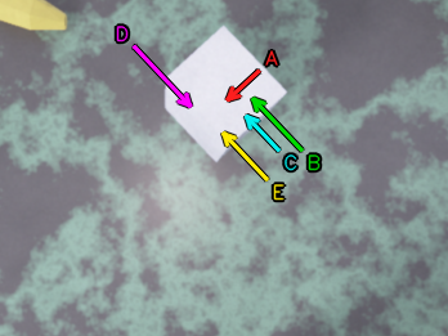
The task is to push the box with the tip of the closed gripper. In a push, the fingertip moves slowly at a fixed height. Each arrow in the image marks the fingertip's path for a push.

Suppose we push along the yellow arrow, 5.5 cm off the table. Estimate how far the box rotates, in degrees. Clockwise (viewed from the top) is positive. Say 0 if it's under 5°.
8
